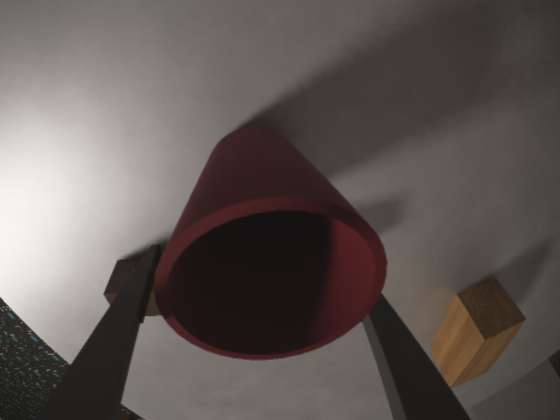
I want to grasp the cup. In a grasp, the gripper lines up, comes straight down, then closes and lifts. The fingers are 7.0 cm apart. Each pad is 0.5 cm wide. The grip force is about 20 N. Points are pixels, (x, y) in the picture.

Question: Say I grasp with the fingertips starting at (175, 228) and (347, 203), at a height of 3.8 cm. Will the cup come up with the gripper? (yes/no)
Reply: yes
